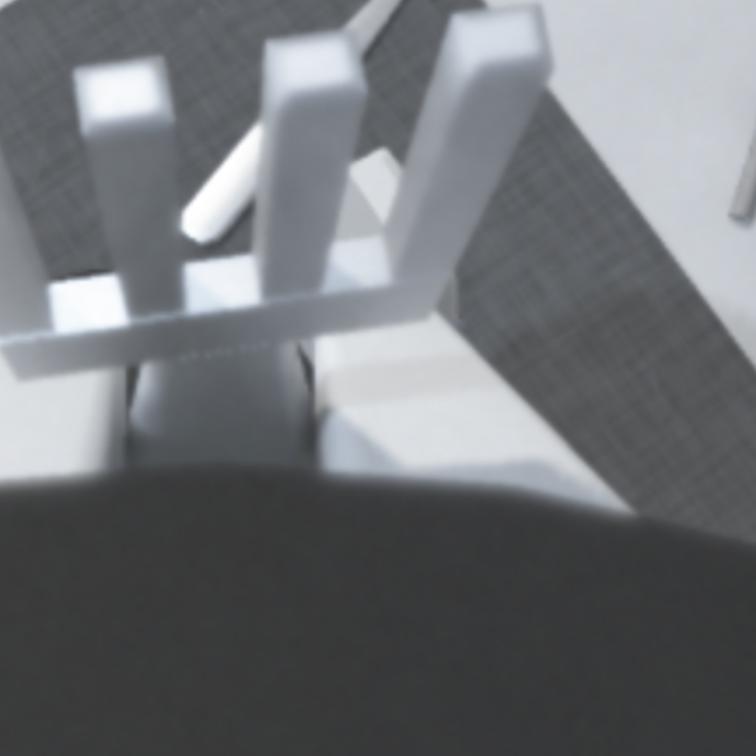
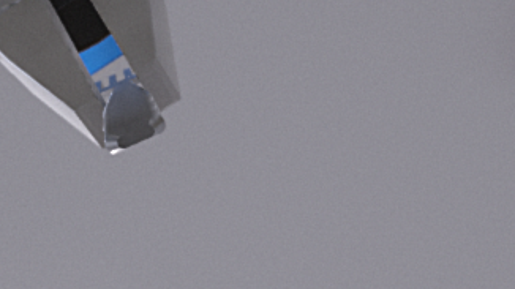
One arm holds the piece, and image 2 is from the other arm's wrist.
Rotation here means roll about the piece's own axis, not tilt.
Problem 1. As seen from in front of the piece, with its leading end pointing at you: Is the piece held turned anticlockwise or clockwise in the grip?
clockwise
